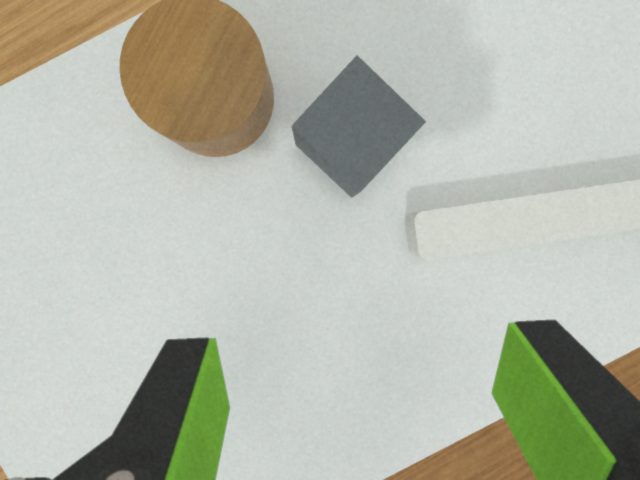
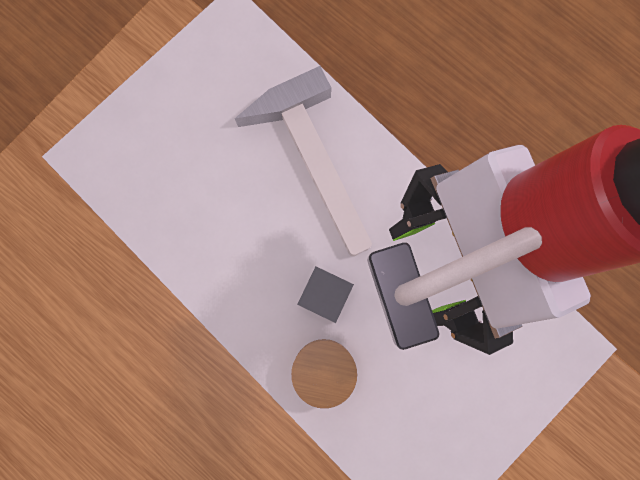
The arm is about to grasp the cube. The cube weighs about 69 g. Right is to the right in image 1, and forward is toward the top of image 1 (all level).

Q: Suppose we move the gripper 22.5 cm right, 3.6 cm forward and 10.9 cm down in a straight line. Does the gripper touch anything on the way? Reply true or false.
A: true
